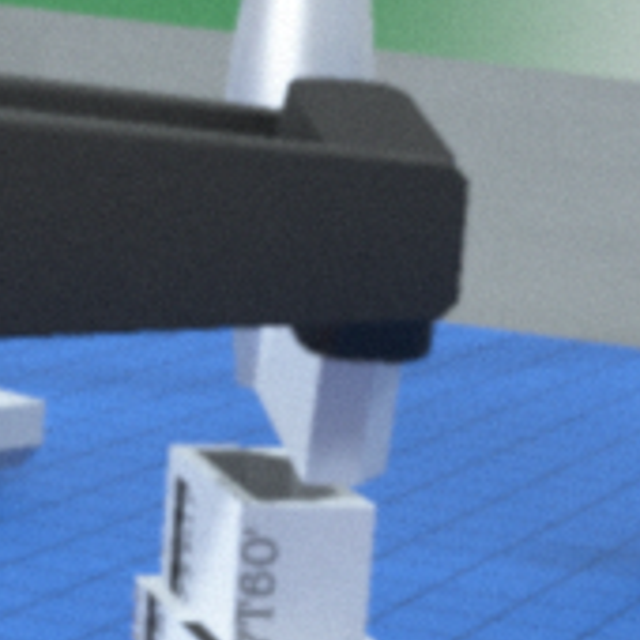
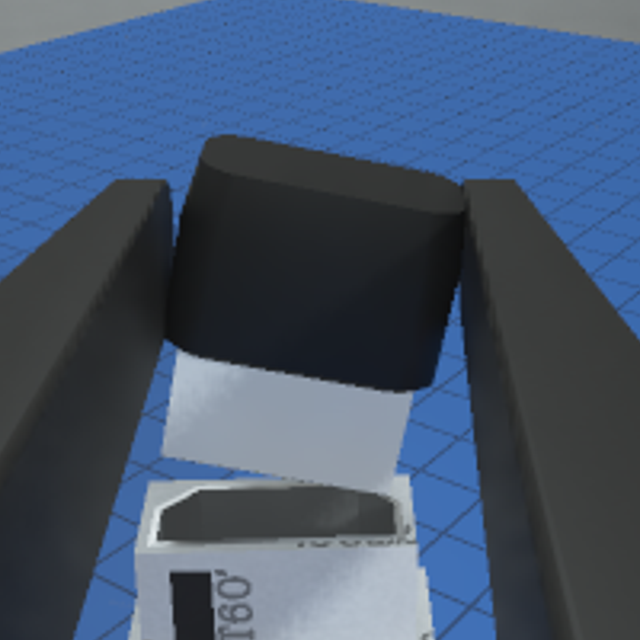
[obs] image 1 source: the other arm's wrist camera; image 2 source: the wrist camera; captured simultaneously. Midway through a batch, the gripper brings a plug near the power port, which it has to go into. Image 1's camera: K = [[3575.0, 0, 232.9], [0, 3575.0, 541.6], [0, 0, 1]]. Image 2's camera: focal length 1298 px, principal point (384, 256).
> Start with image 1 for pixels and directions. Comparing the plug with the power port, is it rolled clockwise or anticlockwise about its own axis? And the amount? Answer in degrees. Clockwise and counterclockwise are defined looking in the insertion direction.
2.7° clockwise

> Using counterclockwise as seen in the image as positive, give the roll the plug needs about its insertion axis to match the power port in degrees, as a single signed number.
2.7

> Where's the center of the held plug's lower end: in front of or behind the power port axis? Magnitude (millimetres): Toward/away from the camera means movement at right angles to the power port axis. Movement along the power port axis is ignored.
1 mm behind

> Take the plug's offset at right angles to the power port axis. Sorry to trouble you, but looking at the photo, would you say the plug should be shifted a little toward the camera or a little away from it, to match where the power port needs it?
toward

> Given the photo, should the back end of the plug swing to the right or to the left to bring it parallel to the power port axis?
left

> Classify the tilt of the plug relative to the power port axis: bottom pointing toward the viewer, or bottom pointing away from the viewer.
away

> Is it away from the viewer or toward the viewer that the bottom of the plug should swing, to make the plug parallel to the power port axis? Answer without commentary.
toward
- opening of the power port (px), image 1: (269, 475)
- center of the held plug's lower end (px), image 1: (321, 438)
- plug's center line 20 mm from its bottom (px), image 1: (352, 229)
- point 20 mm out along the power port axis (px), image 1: (285, 256)
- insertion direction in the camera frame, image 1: [-0.07, 0.98, 0.21]
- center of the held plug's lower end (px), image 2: (278, 455)
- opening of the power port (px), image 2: (278, 512)
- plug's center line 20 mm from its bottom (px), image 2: (314, 274)
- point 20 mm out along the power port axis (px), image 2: (271, 327)
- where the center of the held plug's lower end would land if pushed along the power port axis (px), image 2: (279, 485)
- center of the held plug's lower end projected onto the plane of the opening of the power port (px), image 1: (318, 476)
